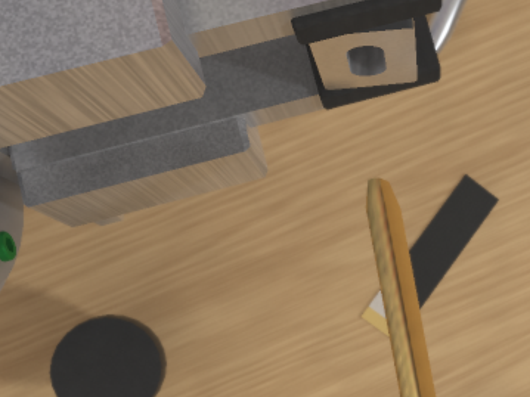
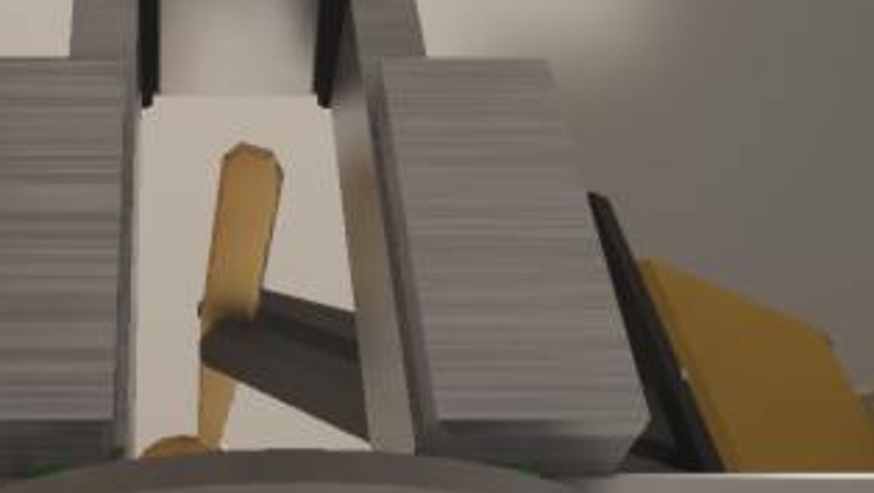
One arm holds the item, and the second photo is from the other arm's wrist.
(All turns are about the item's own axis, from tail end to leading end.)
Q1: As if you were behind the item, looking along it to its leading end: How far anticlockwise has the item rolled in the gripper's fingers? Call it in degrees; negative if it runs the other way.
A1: +16

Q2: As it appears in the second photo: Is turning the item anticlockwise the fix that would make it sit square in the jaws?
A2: Yes

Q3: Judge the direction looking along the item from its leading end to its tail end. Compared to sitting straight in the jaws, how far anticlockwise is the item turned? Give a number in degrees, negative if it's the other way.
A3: -16

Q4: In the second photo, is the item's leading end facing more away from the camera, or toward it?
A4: Toward
